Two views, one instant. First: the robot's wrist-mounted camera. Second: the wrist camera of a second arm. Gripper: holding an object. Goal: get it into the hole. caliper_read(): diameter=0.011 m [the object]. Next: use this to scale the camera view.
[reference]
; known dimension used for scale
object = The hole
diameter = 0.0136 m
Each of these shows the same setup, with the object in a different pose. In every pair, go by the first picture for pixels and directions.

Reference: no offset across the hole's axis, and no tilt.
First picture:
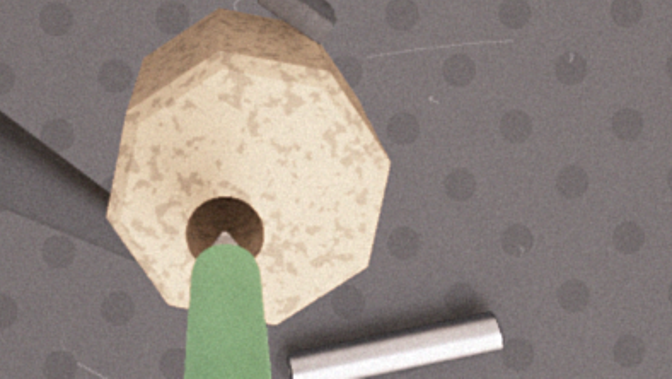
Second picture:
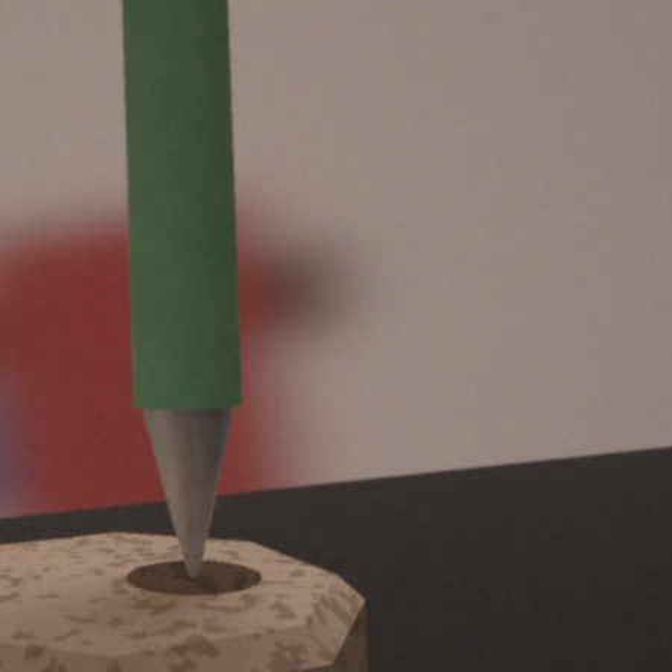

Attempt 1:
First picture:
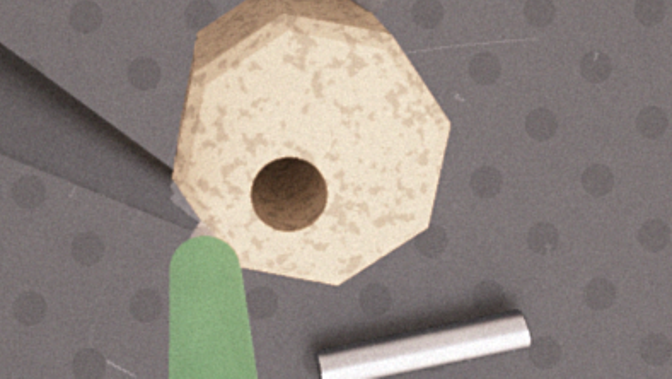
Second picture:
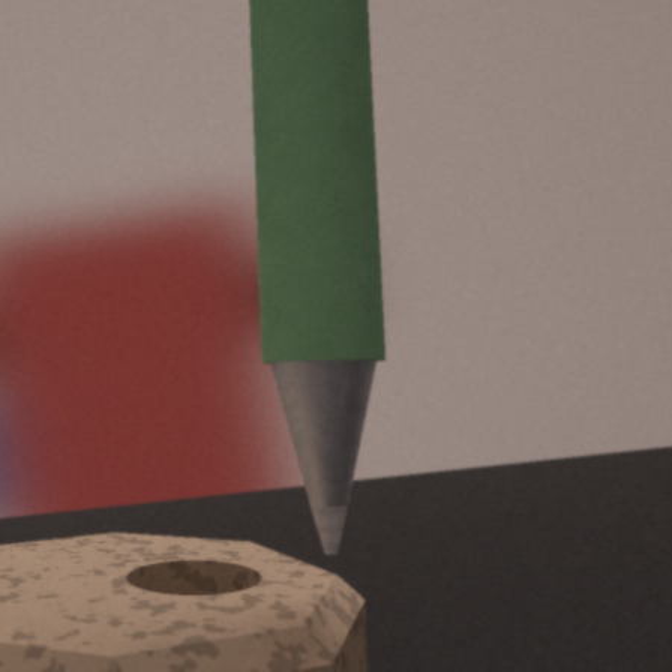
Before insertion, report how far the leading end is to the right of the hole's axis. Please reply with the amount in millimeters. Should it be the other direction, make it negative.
-15.4
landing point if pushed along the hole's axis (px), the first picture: (202, 215)
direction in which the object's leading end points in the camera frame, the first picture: [-0.04, -0.14, 0.99]
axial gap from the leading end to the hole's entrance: 4.5 mm

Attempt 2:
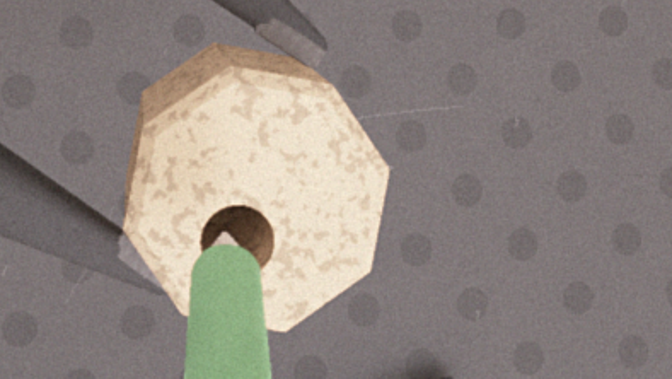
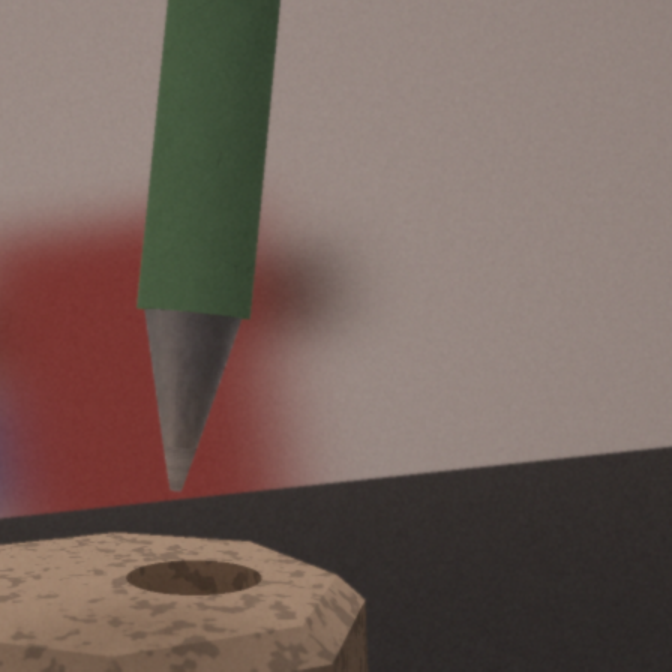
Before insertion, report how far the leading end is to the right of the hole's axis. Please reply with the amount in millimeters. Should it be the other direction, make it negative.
-1.7
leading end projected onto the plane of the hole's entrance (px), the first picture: (220, 219)
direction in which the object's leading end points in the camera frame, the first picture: [0.00, -0.12, 0.99]
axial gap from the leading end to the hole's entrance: 9.4 mm
